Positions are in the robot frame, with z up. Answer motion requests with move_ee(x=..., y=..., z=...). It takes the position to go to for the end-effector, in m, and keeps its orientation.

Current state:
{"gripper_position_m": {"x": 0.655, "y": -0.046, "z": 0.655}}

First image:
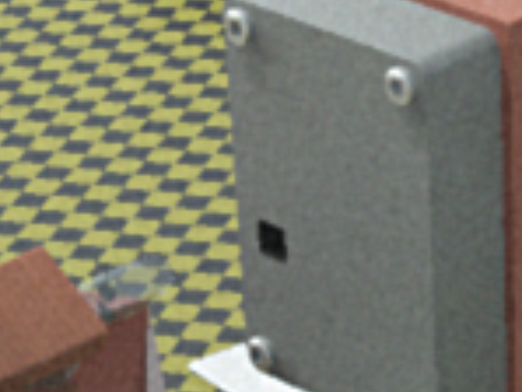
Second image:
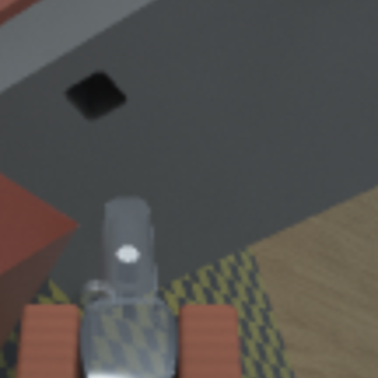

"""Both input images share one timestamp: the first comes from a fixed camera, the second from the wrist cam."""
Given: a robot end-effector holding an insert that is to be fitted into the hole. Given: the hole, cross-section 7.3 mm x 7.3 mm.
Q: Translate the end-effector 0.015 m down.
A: move_ee(x=0.655, y=-0.046, z=0.640)
